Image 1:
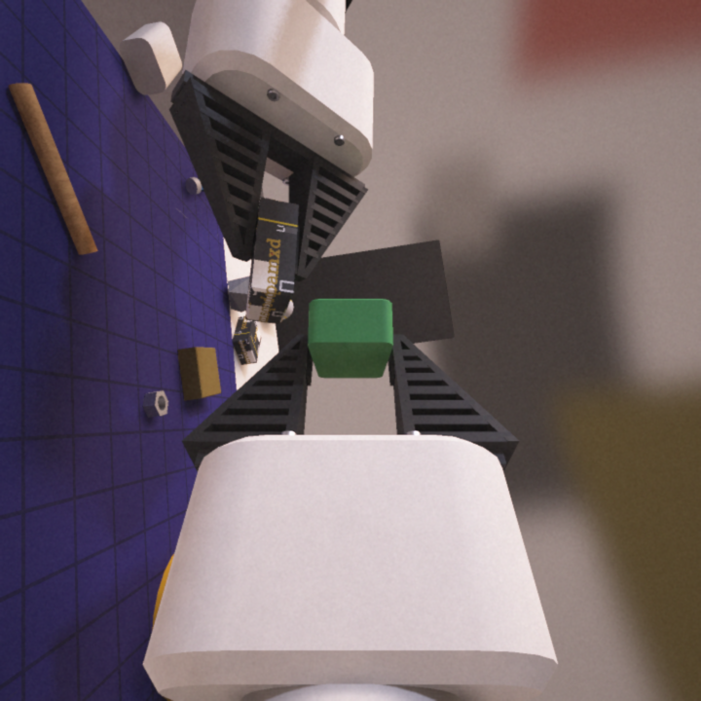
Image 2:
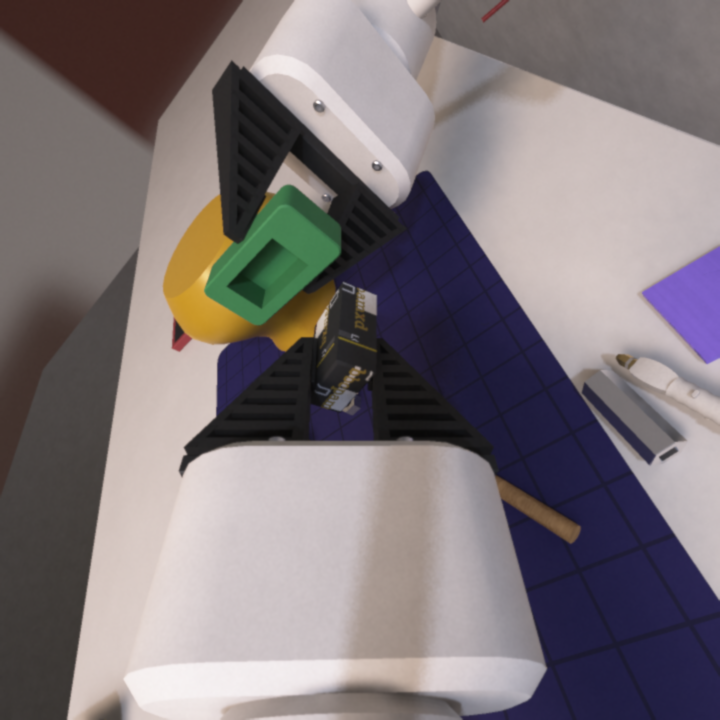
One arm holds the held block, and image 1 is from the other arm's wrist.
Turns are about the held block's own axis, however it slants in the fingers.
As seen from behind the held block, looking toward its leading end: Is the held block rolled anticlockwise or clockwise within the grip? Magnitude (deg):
25° clockwise
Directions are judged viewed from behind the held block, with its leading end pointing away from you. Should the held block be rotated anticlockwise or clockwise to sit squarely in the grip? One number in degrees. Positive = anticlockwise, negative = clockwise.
25
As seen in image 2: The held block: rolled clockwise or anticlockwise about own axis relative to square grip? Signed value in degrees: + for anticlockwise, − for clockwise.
-25
